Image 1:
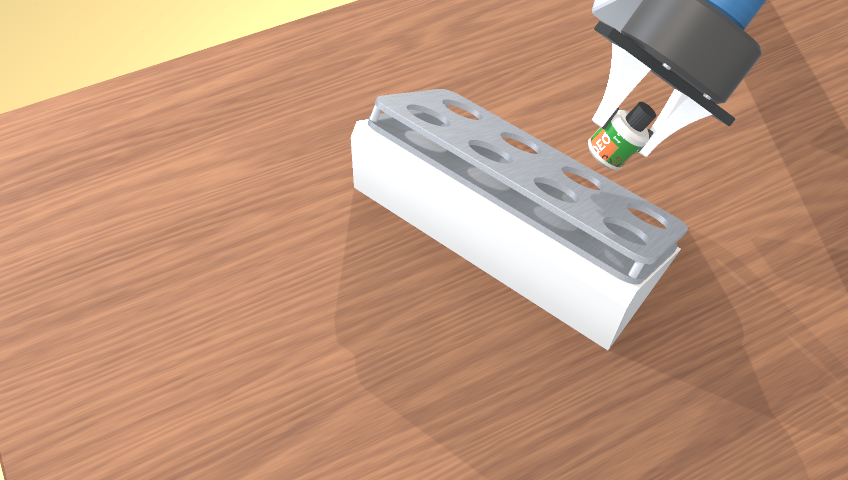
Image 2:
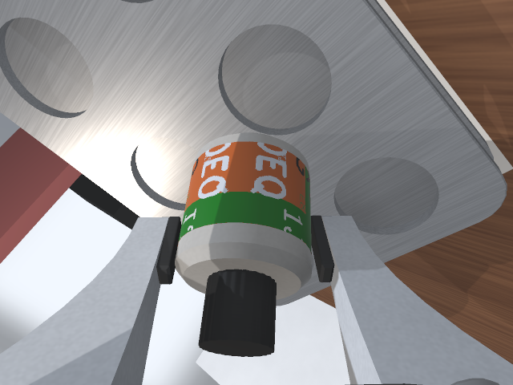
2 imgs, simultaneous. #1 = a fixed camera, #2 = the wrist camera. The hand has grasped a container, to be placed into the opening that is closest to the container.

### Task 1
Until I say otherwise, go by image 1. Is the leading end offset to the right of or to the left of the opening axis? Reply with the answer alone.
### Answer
right

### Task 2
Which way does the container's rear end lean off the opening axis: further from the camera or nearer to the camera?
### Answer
nearer

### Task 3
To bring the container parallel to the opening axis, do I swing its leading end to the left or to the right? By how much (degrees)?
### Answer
right, 15 degrees

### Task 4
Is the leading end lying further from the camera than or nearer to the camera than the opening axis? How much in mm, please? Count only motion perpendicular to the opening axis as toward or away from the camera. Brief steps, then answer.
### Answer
Image 1: leading end at x=603, y=155, opening at x=582, y=178
Image 2: leading end at x=252, y=165, opening at x=273, y=84
Let g be the gap along the axis, d the offset away from image 1's camera, and s the offset to the right in image 1
s ≈ 4.7 mm
In image 1 it looks 17.8 mm out along the axis: 0.96 g + 0.28 d = 17.8
In image 2 it looks 18.6 mm out along the axis: 0.42 g - 0.89 d + 0.16 s = 18.6
Solving: g = 21.4 mm, d = -9.9 mm
Final answer: nearer, 9.9 mm

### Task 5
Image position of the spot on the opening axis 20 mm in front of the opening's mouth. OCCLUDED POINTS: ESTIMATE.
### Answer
x=596, y=150

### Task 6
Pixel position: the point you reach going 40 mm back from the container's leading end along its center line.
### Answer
x=647, y=110

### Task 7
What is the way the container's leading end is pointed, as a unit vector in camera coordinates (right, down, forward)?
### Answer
[-0.53, 0.61, 0.59]

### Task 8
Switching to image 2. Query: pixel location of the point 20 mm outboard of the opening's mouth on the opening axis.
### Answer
x=257, y=121

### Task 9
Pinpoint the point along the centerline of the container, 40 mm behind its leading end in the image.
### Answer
x=236, y=346

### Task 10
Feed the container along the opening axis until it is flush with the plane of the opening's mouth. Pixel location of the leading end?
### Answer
x=268, y=122

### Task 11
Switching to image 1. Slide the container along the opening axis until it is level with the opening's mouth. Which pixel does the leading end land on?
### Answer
x=587, y=185

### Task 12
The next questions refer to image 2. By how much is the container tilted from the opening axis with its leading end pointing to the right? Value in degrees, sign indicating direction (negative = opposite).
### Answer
-13
